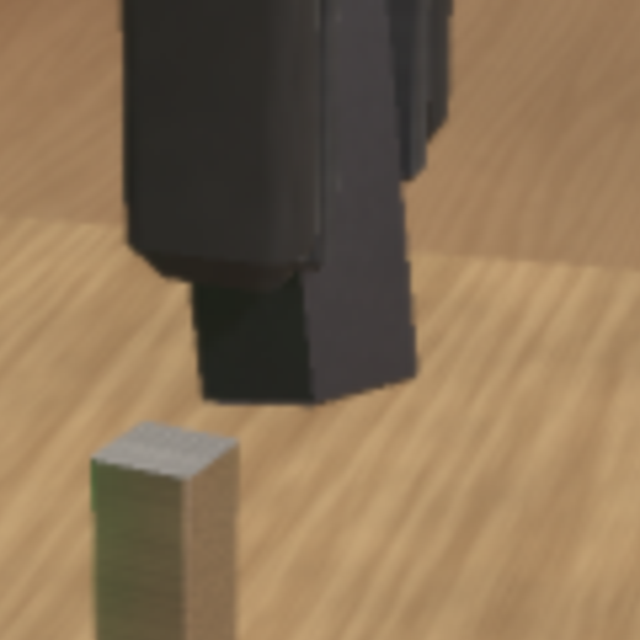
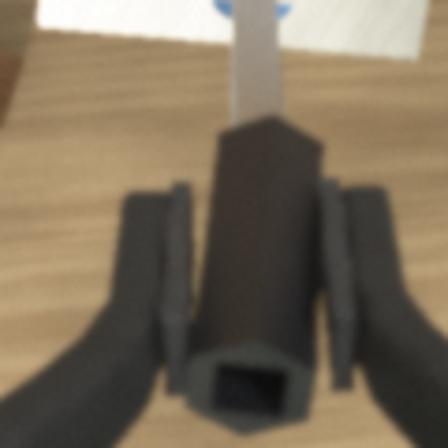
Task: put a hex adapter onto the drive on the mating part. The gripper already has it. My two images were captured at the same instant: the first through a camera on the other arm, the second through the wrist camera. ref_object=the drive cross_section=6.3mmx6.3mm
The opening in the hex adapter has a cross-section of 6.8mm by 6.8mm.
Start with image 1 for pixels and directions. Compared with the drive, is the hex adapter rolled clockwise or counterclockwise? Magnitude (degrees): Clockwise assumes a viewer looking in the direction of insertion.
Counterclockwise, 0.5°
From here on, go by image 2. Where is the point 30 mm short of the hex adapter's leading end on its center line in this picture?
(251, 372)
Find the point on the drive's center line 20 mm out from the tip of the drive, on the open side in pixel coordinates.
(262, 303)
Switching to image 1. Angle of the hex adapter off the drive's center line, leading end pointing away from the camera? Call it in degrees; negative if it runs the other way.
-6.9
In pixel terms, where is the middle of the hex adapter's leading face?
(306, 377)
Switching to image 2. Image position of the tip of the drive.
(259, 195)
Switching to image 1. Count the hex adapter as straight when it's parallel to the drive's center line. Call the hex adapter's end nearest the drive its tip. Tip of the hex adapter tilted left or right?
Right
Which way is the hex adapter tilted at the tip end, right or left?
Right
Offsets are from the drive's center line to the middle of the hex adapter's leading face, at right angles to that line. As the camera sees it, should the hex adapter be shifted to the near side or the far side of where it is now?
the far side
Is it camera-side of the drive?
Yes.
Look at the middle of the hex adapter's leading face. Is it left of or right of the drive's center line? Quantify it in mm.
Right, 8 mm
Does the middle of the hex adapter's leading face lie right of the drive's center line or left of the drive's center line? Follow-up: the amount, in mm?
Right, 8 mm
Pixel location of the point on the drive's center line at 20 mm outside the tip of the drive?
(161, 100)
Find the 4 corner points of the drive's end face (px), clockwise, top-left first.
(87, 458), (143, 420), (241, 439), (187, 479)
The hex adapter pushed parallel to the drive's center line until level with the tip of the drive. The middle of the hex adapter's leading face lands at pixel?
(305, 476)
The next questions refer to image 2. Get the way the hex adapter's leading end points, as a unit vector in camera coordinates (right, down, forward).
[0.06, -0.57, 0.82]
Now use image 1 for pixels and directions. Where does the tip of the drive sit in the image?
(165, 449)
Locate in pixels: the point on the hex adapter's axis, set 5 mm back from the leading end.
(297, 286)
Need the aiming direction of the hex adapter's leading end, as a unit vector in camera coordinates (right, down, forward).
[0.12, 0.93, 0.35]
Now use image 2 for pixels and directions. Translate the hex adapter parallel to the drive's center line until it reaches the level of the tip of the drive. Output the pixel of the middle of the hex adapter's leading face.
(267, 131)
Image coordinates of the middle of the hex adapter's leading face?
(268, 158)
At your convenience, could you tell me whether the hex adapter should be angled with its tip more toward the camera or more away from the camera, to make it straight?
Away
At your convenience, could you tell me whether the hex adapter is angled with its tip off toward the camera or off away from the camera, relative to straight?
Toward
